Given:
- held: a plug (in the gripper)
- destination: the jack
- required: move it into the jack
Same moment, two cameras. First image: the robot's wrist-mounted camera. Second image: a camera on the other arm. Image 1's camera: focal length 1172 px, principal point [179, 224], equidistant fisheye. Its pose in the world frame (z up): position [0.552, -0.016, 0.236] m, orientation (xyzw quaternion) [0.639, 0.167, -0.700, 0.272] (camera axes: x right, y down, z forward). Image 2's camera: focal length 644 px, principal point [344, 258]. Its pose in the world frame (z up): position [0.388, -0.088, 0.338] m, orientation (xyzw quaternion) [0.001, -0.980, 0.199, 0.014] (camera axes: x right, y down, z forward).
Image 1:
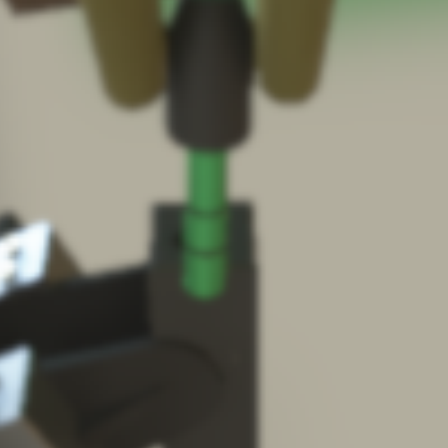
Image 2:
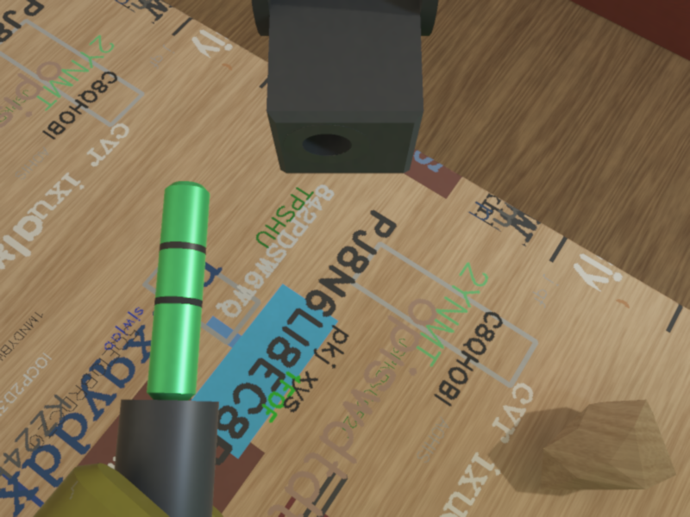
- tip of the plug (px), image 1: [204, 288]
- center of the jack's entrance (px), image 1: [192, 240]
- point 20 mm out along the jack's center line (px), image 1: [188, 143]
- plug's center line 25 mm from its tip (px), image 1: [207, 158]
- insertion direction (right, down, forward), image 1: [0.04, 0.80, 0.59]
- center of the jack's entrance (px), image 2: [326, 144]
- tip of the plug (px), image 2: [187, 186]
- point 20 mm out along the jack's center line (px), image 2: [325, 281]
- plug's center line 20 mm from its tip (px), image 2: [176, 325]
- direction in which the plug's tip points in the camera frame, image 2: [0.02, -0.97, 0.23]
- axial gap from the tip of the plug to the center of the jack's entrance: 5.4 mm
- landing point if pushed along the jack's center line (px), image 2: [190, 151]
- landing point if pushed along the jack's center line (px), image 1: [205, 313]
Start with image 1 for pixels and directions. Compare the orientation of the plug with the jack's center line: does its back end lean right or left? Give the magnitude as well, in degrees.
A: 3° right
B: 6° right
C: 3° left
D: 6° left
A
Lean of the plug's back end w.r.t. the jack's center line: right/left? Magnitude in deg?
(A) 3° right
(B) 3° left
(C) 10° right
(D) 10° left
A
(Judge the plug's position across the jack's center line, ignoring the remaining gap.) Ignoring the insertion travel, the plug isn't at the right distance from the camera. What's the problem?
It's too close to the camera.
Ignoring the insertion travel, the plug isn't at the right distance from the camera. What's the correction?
Move it farther from the camera.
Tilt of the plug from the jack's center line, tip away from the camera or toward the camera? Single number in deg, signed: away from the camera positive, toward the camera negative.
+1
